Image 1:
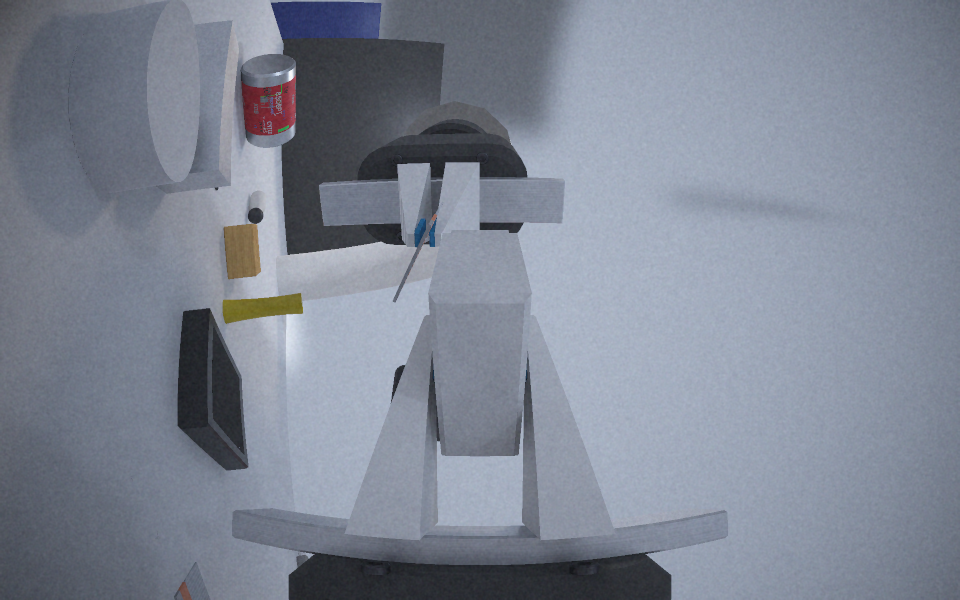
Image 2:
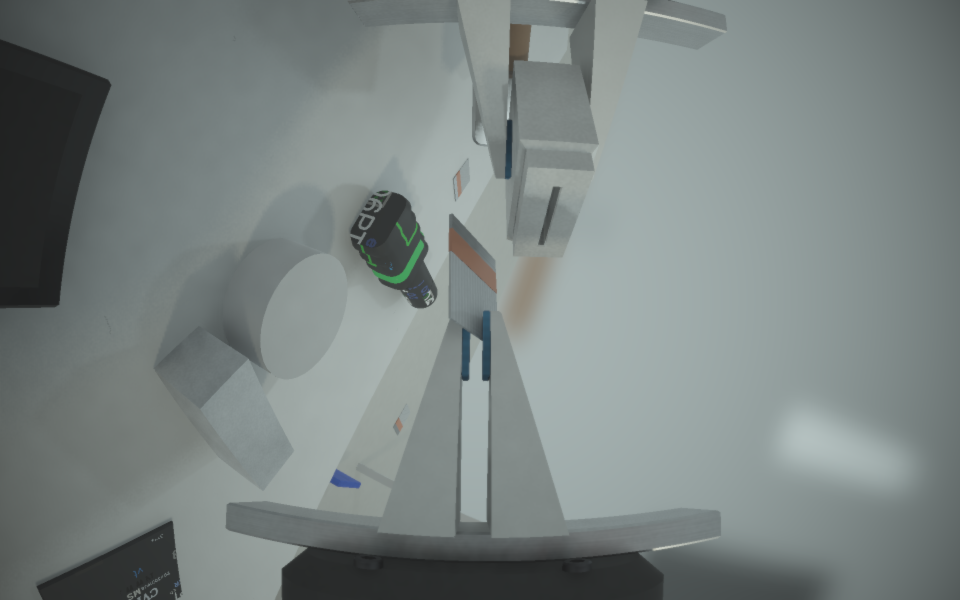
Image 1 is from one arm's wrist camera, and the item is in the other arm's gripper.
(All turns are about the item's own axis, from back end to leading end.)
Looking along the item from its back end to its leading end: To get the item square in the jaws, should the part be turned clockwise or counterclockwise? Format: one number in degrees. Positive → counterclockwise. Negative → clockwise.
-27
